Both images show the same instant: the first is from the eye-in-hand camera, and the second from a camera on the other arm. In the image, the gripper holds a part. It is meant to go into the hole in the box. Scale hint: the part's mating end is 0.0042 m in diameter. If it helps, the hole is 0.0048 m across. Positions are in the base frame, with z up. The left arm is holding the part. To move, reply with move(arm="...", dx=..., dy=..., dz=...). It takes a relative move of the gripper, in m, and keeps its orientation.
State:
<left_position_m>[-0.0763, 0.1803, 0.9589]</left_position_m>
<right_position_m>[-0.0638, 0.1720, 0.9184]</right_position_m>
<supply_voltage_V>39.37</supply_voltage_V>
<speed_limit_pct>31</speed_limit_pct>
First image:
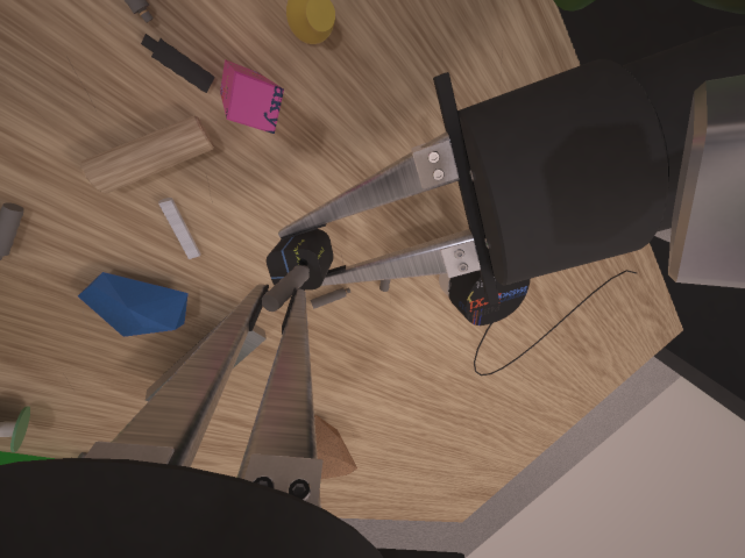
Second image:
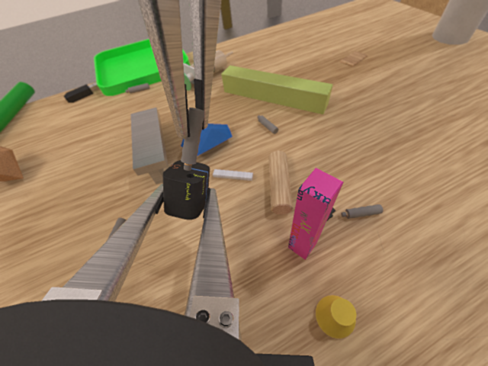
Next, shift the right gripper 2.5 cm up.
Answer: move(arm="right", dx=0.0000, dy=0.0000, dz=0.0250)
